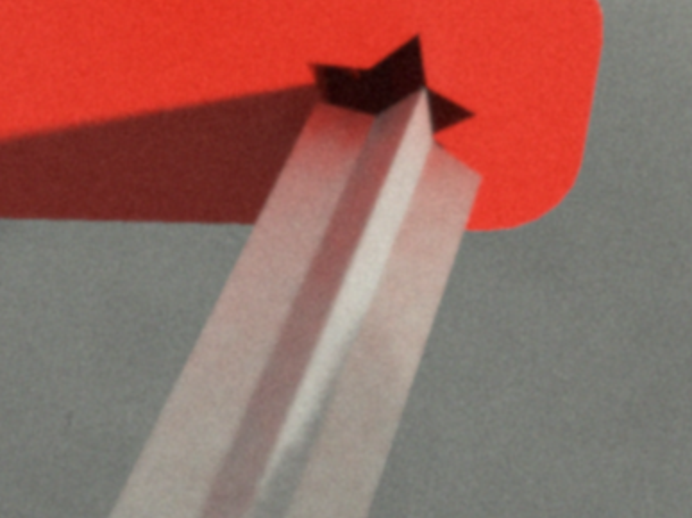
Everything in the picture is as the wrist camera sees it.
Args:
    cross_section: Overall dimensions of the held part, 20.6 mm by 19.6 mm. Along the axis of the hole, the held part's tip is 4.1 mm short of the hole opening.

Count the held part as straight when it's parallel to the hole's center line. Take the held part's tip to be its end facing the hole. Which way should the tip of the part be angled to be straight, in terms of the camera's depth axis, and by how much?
Toward the camera, 2.8°
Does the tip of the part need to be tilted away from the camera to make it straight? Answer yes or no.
no
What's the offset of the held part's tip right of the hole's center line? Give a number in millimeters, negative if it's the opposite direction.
0.6
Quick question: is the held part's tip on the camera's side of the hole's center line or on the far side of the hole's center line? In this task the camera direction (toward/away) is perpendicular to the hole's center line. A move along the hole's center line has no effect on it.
Far side
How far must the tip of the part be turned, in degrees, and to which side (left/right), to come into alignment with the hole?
15.2 degrees, left
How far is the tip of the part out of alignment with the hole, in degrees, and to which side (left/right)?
15.2 degrees, right
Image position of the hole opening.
[381, 112]
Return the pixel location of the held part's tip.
[390, 156]
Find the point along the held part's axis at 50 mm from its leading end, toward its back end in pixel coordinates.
[277, 425]
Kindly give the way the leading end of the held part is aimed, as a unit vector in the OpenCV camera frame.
[0.32, -0.60, 0.74]
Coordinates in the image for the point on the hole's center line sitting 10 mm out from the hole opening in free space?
[385, 159]
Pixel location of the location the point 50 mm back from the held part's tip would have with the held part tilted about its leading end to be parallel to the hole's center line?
[419, 444]
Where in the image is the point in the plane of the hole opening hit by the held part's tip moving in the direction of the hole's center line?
[388, 137]
